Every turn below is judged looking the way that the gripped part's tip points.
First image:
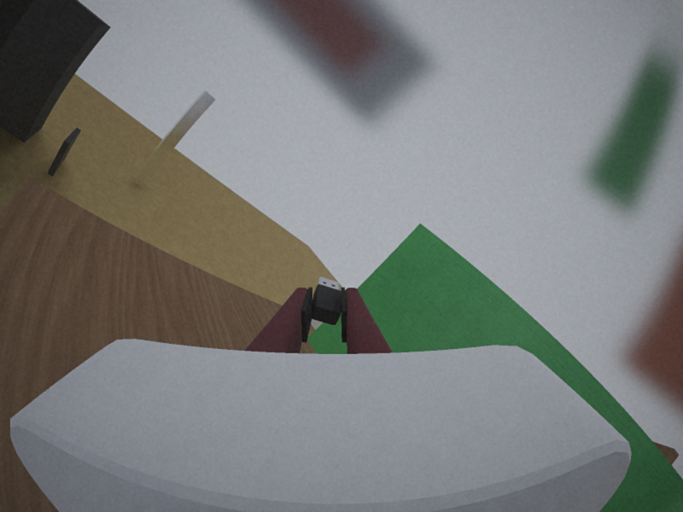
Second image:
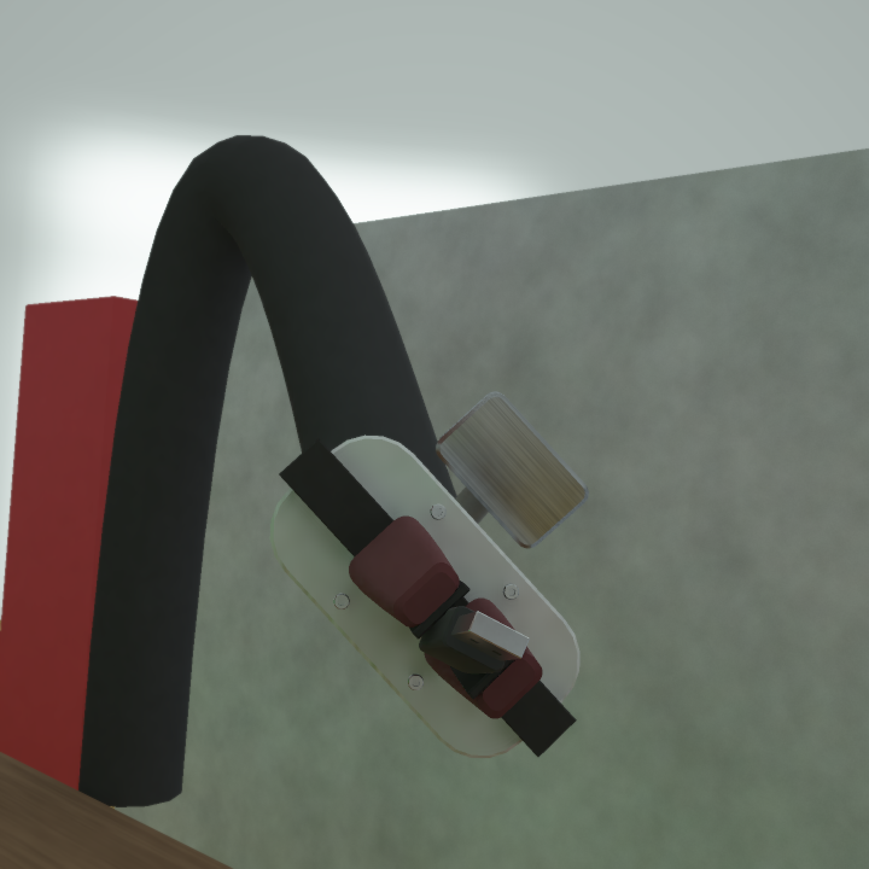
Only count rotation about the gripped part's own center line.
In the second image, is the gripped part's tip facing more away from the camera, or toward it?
Toward
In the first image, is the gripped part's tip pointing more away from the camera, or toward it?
Away
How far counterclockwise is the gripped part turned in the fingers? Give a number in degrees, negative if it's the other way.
-20
